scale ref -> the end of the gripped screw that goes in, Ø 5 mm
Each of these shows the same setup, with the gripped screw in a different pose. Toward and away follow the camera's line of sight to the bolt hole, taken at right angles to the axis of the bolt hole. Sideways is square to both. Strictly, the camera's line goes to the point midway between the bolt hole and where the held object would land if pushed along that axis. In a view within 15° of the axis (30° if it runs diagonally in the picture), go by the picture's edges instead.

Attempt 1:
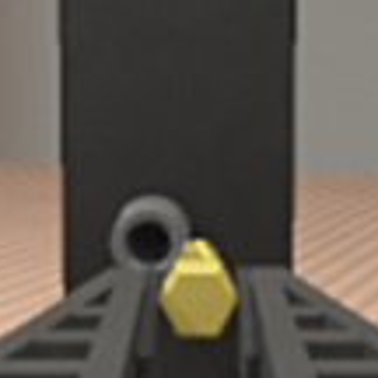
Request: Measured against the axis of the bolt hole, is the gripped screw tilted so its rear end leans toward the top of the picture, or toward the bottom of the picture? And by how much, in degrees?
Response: 0.0°
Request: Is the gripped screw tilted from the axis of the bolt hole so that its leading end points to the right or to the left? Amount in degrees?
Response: 0.1° right
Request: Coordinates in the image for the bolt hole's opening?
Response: [149, 245]
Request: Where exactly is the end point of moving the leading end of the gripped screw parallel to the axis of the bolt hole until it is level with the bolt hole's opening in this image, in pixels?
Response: [198, 252]
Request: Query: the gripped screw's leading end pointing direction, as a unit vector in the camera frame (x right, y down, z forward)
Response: [0.00, -0.15, 0.99]

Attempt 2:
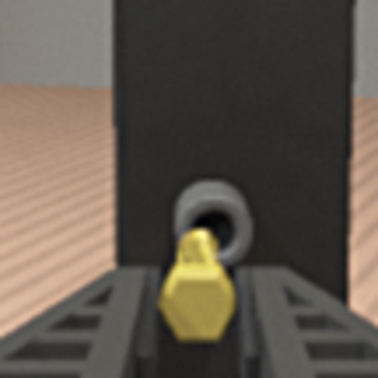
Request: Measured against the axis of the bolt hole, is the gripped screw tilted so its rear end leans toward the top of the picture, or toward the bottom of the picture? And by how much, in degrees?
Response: 0.3° down
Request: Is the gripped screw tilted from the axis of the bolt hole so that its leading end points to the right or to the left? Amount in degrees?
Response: 1.6° right
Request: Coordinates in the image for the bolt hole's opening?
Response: [214, 233]
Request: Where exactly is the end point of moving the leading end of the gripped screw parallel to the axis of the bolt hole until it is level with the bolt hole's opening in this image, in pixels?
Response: [196, 234]
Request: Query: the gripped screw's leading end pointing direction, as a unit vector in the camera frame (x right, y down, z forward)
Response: [0.00, -0.22, 0.98]

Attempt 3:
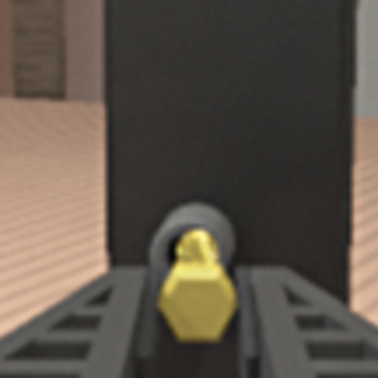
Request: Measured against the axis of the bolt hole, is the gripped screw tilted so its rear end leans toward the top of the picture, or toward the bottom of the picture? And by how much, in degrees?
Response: 1.2° down
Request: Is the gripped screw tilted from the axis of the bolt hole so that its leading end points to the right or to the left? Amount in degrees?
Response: 5.2° left
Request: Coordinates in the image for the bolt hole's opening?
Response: [189, 258]
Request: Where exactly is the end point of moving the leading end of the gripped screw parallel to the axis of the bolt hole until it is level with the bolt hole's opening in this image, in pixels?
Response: [200, 244]
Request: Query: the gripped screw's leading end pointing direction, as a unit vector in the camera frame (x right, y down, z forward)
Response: [0.00, -0.22, 0.98]

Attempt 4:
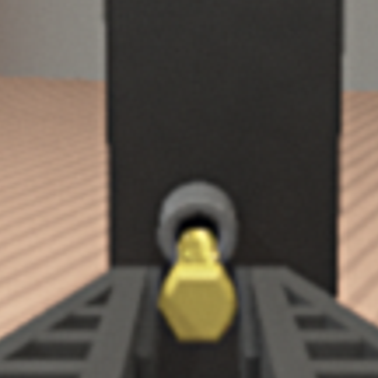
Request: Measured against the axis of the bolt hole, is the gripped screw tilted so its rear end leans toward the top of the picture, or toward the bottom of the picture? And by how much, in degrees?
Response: 0.0°
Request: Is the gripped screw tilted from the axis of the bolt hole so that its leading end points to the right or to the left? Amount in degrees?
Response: 0.0°
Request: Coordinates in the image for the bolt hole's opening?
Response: [198, 237]
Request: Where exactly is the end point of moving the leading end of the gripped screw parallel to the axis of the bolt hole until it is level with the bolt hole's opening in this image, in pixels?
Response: [198, 237]
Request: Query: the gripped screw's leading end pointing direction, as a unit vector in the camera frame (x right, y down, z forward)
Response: [0.00, -0.22, 0.98]

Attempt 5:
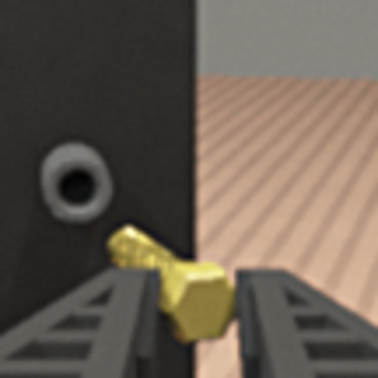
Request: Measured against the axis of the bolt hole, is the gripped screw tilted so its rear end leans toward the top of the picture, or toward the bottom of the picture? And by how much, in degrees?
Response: 0.6° down
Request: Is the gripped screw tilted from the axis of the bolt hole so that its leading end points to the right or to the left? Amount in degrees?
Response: 12.0° left
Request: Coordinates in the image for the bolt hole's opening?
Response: [78, 190]
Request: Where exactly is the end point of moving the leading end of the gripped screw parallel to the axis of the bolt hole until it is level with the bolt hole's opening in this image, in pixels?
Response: [105, 192]
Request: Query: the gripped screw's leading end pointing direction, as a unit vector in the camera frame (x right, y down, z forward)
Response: [-0.34, -0.22, 0.91]

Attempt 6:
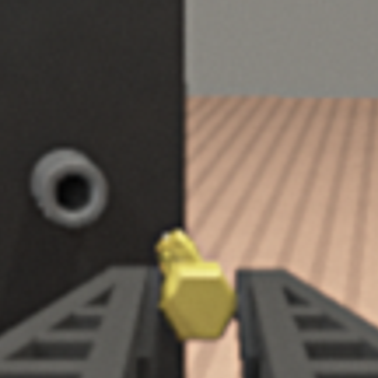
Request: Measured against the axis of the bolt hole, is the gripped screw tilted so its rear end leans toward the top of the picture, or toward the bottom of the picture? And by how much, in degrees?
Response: 0.3° up
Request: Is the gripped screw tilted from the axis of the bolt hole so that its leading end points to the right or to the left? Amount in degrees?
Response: 6.7° right
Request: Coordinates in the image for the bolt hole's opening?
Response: [74, 194]
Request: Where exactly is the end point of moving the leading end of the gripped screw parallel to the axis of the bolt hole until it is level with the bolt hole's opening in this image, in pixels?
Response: [127, 198]
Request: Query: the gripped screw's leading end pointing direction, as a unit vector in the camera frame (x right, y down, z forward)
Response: [-0.10, -0.20, 0.97]

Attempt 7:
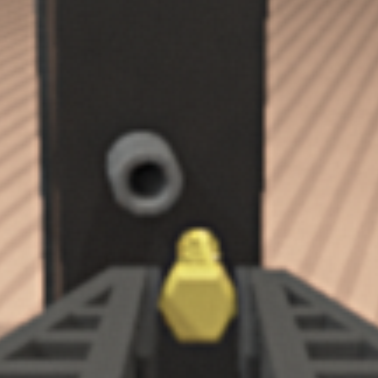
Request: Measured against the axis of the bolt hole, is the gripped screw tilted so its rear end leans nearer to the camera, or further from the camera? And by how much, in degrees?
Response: 7.5° nearer
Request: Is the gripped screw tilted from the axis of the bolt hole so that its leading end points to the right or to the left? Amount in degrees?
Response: 5.3° right
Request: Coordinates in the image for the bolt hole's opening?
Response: [147, 183]
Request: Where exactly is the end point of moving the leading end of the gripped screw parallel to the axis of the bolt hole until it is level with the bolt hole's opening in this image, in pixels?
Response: [168, 182]
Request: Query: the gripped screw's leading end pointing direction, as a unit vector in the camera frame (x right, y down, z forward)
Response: [0.00, -0.22, 0.98]

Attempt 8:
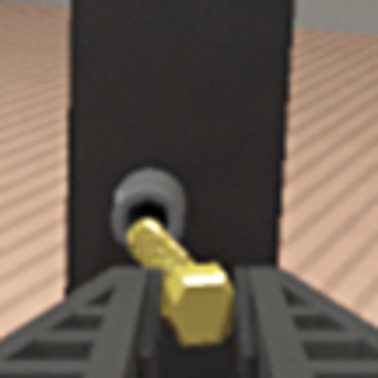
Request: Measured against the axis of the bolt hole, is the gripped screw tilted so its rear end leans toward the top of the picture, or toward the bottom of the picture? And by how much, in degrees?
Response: 0.9° down
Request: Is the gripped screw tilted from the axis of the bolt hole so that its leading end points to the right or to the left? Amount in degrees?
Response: 14.7° left
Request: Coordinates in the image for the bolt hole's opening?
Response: [148, 222]
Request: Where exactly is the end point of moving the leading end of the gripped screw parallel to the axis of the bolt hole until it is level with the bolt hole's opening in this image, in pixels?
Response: [152, 196]
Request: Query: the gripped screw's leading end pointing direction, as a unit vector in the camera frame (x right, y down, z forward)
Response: [-0.25, -0.28, 0.93]
